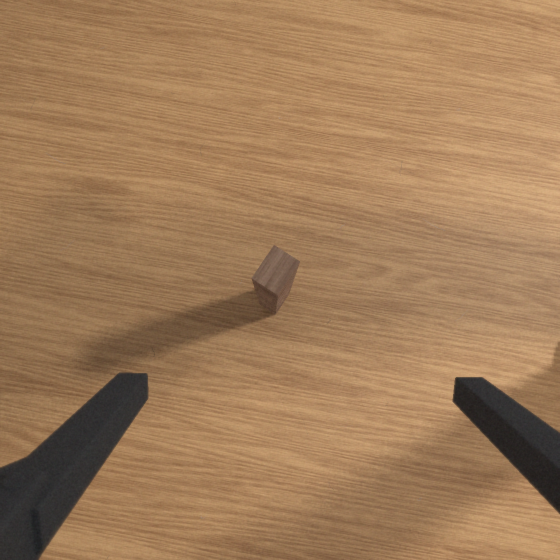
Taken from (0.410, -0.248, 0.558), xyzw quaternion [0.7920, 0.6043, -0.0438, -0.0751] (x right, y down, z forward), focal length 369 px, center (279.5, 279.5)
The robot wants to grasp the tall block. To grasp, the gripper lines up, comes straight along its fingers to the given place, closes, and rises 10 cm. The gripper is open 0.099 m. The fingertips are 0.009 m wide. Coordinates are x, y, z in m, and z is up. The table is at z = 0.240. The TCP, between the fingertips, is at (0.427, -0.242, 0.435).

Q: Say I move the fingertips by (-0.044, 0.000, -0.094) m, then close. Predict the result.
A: A finger catches its edge, and pushes it aside.

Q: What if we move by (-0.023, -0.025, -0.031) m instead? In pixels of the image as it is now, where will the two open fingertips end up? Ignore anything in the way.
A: (100, 339) and (341, 342)

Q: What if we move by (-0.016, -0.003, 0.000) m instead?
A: (128, 340) and (428, 344)

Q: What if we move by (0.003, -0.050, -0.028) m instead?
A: (45, 421) and (301, 423)
